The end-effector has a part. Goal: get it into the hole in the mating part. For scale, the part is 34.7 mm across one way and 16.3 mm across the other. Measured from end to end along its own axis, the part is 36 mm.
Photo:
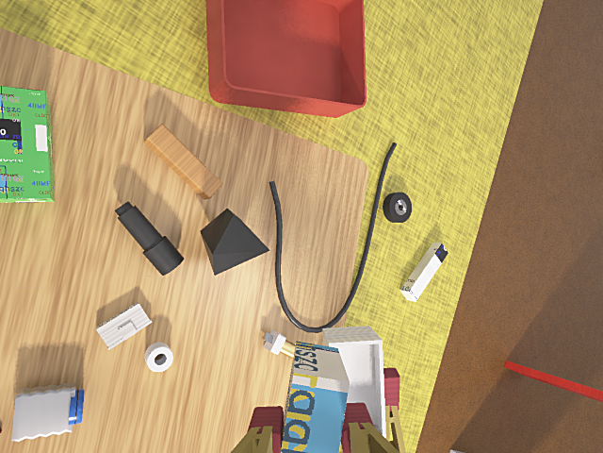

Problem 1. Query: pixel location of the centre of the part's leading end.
(309, 390)
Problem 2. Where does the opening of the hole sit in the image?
(357, 390)
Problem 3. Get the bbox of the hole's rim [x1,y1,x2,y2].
[332, 343, 382, 438]
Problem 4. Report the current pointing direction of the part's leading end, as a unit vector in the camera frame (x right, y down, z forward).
[0.00, 0.06, 1.00]
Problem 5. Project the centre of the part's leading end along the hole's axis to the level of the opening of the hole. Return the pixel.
(307, 378)
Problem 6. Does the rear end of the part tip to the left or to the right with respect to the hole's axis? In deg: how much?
3° left
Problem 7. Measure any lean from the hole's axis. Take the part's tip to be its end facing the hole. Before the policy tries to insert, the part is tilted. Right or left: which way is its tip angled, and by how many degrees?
Right, 3 degrees
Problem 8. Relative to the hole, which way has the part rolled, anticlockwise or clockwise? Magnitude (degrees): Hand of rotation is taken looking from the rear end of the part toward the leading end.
12° clockwise
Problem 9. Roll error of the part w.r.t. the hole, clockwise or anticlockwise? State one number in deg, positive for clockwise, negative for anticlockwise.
12
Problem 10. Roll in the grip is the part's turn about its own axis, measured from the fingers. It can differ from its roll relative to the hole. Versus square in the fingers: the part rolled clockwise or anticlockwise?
clockwise
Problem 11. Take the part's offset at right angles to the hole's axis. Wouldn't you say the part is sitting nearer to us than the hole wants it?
Yes
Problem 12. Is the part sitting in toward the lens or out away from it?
in
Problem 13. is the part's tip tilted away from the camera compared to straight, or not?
yes
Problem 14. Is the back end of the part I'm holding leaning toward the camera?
Yes.
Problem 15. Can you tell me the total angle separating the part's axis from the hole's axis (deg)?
5
